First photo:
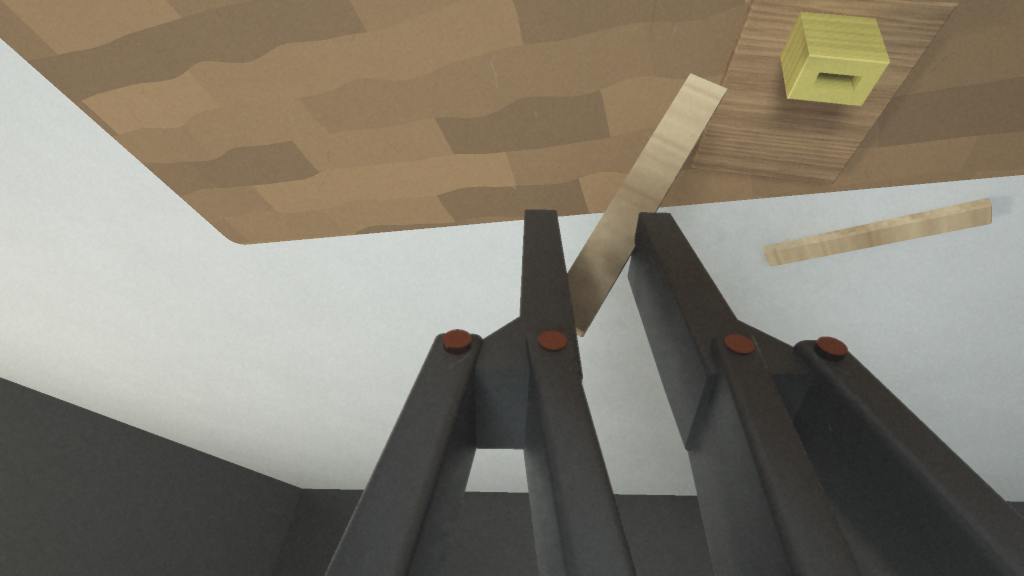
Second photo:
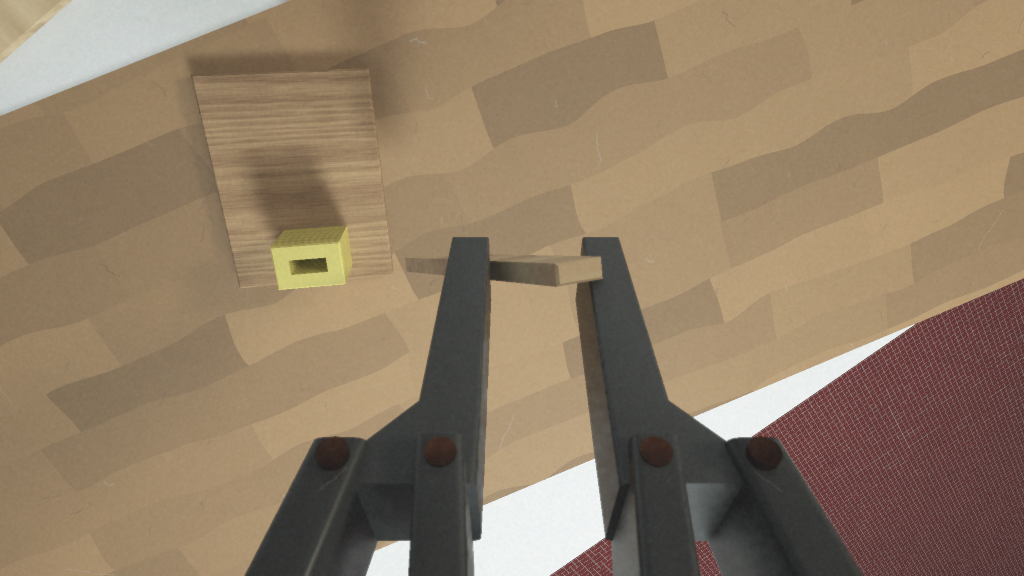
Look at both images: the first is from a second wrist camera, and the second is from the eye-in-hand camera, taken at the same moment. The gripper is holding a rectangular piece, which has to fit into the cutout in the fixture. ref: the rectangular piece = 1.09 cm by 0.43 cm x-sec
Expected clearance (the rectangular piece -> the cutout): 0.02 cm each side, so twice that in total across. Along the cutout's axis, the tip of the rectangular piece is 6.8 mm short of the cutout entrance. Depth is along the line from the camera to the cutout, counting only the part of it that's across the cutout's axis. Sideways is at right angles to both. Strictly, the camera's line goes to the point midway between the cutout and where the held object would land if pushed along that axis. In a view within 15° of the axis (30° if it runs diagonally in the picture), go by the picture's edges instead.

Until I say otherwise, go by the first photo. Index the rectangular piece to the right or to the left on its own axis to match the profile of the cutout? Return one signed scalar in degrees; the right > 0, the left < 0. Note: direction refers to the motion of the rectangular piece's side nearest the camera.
-2
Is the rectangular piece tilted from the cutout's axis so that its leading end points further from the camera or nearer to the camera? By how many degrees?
nearer, 2 degrees
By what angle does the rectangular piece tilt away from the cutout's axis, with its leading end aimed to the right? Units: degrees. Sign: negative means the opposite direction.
26
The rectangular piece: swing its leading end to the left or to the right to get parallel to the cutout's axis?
left
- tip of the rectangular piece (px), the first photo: [707, 85]
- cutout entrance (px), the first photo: [836, 81]
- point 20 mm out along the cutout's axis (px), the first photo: [848, 130]
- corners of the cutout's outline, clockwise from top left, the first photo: [819, 72], [862, 76], [853, 91], [811, 87]
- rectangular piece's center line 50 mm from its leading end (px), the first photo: [622, 226]
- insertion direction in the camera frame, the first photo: [0.17, -0.83, 0.54]
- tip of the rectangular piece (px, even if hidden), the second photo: [421, 262]
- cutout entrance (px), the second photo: [308, 266]
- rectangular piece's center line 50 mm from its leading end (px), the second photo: [500, 266]
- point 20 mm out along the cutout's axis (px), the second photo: [295, 288]
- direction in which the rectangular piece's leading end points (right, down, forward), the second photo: [-0.51, -0.06, 0.86]
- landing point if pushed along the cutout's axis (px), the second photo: [421, 255]
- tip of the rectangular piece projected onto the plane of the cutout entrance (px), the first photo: [706, 70]
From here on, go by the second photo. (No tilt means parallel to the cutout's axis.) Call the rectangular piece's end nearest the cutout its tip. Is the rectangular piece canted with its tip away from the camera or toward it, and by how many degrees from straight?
Tip away from the camera, 22°
